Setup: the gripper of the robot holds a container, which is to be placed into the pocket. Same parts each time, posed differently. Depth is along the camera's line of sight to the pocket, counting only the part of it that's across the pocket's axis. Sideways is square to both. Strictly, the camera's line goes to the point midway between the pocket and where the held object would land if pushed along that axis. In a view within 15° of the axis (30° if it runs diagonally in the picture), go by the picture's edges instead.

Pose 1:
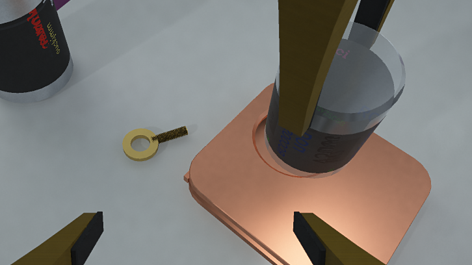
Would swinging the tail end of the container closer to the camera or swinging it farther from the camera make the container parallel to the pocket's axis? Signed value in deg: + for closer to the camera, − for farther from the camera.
-9

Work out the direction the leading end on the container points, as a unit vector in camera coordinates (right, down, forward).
[0.05, 0.41, 0.91]

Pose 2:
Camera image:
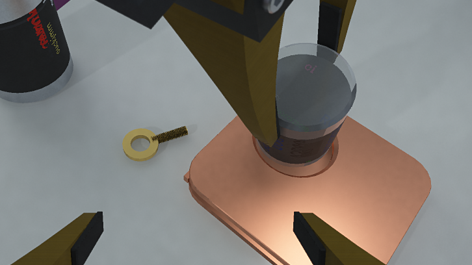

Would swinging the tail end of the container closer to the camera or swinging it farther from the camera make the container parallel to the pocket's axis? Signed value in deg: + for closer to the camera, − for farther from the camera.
-16

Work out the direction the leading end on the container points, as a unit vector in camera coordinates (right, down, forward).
[0.14, 0.32, 0.94]
